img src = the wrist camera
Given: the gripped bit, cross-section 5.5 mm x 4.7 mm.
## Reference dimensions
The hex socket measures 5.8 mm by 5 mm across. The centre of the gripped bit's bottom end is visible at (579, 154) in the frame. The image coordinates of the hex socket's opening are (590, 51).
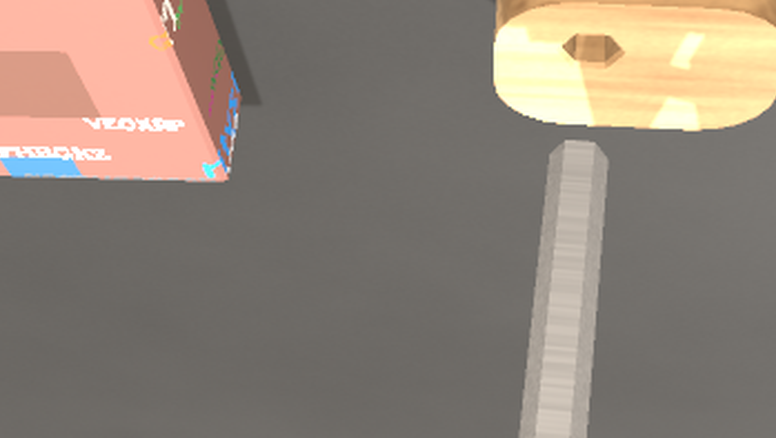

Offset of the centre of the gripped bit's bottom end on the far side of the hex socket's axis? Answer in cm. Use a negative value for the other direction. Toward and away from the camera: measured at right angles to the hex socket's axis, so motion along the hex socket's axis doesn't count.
-0.04
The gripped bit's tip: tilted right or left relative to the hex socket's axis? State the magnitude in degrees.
3 degrees right
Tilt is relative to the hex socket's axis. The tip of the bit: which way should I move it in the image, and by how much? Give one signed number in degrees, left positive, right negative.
3°
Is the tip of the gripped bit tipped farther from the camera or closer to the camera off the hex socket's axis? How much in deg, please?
10 degrees farther
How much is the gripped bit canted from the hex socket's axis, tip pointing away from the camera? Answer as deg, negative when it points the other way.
10
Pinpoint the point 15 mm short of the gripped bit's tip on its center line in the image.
(566, 287)
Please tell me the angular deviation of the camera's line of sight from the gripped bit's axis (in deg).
51
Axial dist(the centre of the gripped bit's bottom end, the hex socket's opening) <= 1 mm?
No
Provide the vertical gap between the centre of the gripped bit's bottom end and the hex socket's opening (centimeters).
1.17
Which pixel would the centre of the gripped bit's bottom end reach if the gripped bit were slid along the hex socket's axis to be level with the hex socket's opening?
(582, 49)
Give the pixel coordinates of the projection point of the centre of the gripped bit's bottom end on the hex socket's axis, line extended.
(587, 156)
